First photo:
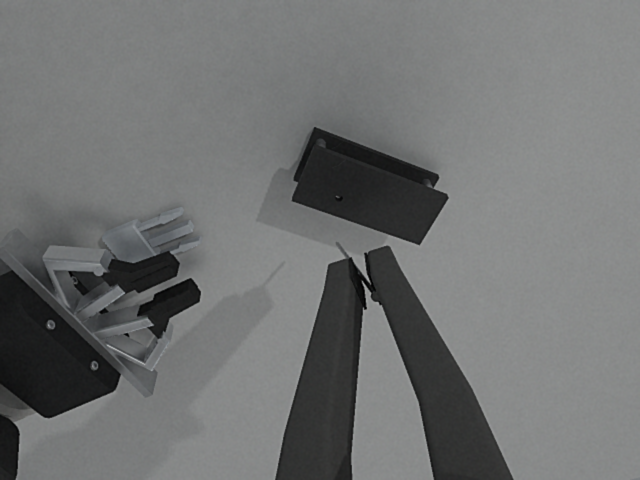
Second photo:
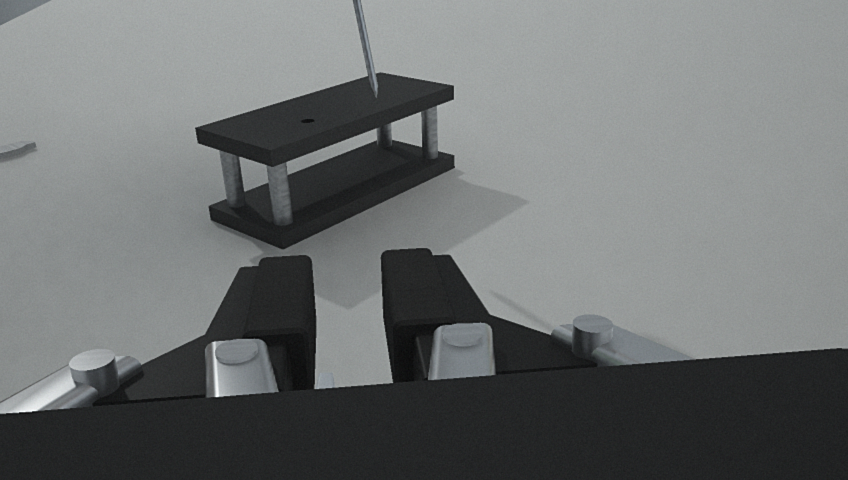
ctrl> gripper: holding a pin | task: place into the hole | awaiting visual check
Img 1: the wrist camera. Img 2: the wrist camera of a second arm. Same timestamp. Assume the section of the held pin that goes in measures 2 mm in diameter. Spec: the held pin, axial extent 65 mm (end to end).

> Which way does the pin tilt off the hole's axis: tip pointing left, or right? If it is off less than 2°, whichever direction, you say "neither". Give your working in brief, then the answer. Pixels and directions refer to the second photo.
Tip at (376, 97)
20 mm back along its center line: (360, 17)
If it were straight, that would be at (371, 16)
The difference has a component of 10.7 px left
At about 4.1 px/mm, that's 10.7 / 4.1 = 2.6 mm
Its back end leans asin(2.6 / 20) = 7° that way, so its tip points right
Answer: Right

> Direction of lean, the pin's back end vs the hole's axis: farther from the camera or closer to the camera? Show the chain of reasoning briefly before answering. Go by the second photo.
If it were straight, the pin would be seen about 75° from end-on
It's seen about 91° from end-on
Its back end leans 91 - 75 = 16° farther from the camera, so its tip points closer to the camera
Answer: Farther

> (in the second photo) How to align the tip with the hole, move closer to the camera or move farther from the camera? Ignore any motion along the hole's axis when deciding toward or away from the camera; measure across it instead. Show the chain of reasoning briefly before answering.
The second photo: tip at (376, 97), hole at (307, 120)
The first photo: tip at (336, 241), hole at (339, 198)
Let g be the gap along the axis, d the offset away from the second photo's camera, and s the offset to the right in the second photo
s ≈ 18.1 mm
In the second photo it looks 4.4 mm out along the axis: 0.96 g + 0.29 d - 0.01 s = 4.4
In the first photo it looks -3.3 mm across the axis (right is positive): 0.94 d + 0.33 s = -3.3
Solving: g = 7.8 mm, d = -9.9 mm
Answer: Farther
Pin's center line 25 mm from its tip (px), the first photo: (349, 259)
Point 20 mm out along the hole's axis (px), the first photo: (340, 219)
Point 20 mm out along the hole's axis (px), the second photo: (300, 44)
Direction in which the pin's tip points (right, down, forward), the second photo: [0.19, 0.97, 0.18]
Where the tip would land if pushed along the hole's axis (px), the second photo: (378, 127)
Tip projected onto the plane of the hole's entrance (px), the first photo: (335, 233)
